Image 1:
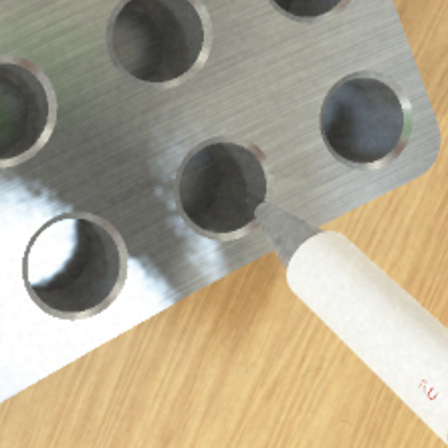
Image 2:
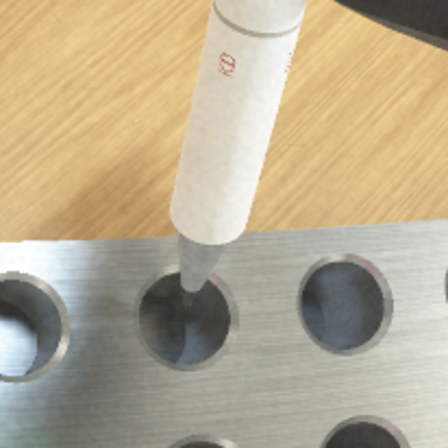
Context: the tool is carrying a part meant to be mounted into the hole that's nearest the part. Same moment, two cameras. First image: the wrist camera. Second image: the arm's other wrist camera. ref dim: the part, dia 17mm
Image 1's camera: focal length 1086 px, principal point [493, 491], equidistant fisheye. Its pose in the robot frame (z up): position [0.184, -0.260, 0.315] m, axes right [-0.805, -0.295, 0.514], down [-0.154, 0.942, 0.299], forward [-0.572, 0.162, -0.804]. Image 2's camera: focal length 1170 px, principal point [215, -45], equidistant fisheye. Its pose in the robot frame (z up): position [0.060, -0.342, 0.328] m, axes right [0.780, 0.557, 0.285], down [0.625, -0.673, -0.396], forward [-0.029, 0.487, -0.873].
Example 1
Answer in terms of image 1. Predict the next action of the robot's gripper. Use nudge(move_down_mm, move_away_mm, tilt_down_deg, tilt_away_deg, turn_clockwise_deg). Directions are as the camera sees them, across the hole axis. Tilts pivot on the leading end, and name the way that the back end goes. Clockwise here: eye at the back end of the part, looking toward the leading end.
nudge(-0.9, -3.1, -22, -20, 0)
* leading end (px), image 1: [246, 195]
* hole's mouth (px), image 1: [225, 188]
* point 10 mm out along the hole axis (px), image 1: [237, 190]
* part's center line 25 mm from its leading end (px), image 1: [299, 245]
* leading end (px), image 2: [186, 304]
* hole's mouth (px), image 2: [186, 317]
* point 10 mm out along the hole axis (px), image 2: [197, 312]
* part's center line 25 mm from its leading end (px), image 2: [202, 238]
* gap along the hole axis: 8.1 mm
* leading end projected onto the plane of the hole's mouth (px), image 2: [177, 308]
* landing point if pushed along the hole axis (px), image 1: [236, 193]
